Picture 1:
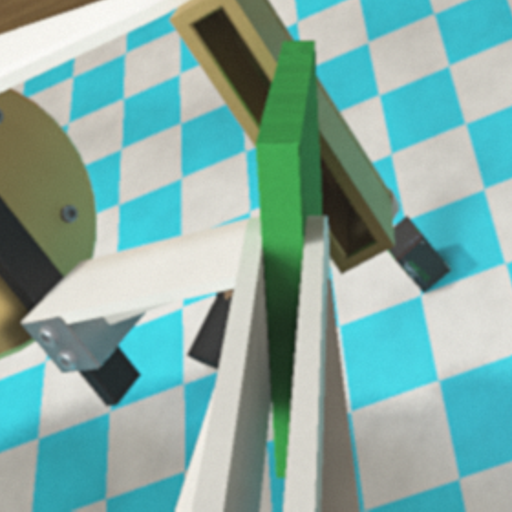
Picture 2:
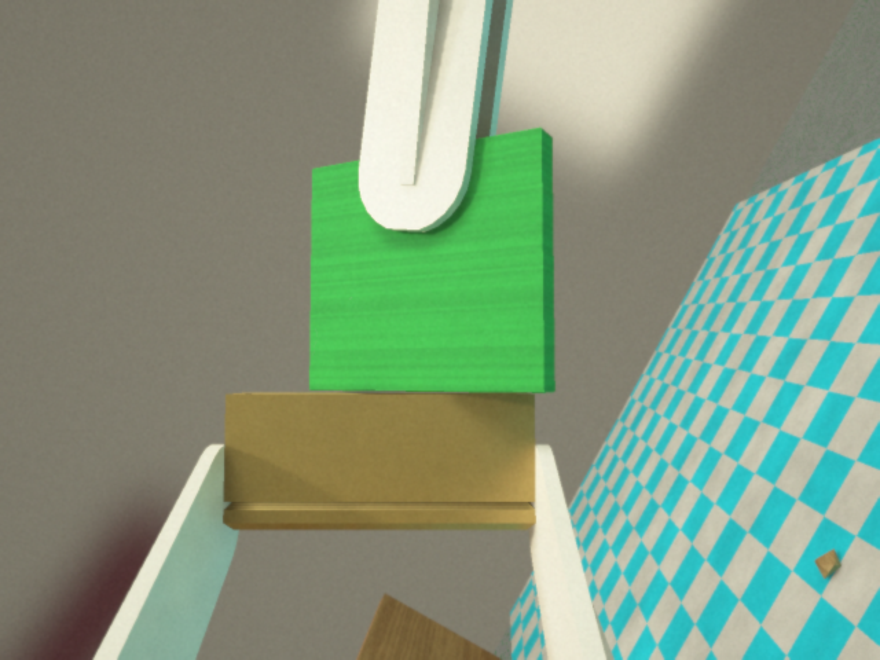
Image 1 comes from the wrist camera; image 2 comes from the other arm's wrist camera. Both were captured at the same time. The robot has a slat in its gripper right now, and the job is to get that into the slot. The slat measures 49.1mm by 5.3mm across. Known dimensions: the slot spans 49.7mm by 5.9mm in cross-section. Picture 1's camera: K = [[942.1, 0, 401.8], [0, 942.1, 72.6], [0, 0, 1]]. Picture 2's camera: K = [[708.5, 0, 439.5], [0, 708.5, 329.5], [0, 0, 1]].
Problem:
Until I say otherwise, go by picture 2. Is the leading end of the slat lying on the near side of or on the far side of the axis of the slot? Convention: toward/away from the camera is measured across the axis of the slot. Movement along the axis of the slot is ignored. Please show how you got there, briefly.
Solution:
Picture 2: leading end at (423, 391), slot at (382, 393)
Picture 1: leading end at (305, 176), slot at (287, 138)
Let g be the gap along the axis, d the offset away from picture 2's camera, and s the offset to the right in picture 2
s ≈ 7.5 mm
In picture 2 it looks 0.4 mm out along the axis: 1.0 g + 0.02 d = 0.4
In picture 1 it looks 4.3 mm across the axis (right is positive): 0.71 d + 0.7 s = 4.3
Solving: g = 0.4 mm, d = -1.3 mm
Final answer: Near side

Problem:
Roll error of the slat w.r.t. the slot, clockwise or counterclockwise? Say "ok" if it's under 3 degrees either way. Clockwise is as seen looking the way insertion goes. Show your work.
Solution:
Across its leading end, its midline runs from (317, 390) to (549, 392)
Matched to the slot, that would run from (289, 391) to (556, 391)
So it's rolled about 29° clockwise
Final answer: Clockwise
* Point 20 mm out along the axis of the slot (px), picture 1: (277, 188)
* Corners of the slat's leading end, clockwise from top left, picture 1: (283, 40), (315, 39), (325, 300), (296, 301)
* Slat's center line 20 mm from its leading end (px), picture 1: (298, 231)
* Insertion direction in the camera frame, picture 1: [-0.04, -0.31, 0.95]
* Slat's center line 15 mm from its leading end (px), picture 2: (423, 310)
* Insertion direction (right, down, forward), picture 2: [0.00, 1.00, -0.07]
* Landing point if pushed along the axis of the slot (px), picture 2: (423, 393)
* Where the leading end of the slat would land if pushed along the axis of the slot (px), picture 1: (305, 175)

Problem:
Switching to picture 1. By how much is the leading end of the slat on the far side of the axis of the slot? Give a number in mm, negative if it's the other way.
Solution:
6.4

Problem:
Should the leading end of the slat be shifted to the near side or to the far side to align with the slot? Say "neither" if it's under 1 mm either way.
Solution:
Near side
